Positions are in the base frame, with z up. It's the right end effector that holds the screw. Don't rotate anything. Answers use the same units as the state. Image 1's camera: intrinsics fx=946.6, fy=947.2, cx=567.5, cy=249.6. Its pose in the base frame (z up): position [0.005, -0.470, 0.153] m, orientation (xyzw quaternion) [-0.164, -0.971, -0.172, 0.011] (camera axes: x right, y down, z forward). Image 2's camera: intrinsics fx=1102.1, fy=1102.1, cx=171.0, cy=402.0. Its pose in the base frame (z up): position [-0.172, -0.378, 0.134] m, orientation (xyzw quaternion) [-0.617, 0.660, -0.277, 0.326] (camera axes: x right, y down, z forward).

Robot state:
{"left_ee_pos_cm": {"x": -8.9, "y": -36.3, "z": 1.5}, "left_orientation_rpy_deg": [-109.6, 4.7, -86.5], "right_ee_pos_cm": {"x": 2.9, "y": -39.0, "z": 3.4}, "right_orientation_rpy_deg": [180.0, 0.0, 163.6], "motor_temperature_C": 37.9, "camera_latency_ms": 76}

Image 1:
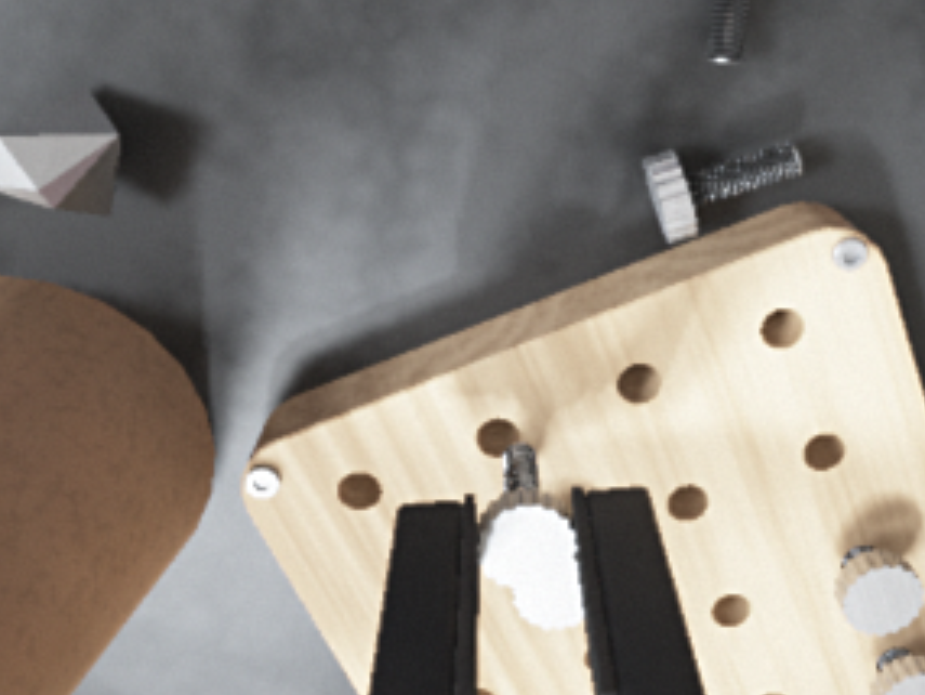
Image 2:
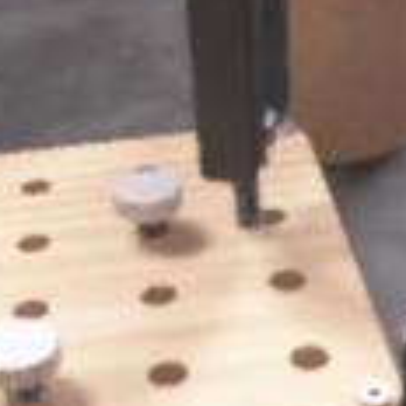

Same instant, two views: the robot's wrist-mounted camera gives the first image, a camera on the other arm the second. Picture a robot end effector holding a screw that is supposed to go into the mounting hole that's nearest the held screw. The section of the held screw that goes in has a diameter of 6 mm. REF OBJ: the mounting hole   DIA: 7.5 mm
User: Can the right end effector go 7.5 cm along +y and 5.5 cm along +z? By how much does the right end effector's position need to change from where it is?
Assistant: {"x": 0.0, "y": 7.5, "z": 5.5}

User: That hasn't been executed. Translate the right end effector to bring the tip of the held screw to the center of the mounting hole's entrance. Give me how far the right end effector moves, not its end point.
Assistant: {"x": 0.2, "y": -0.5, "z": 0.0}
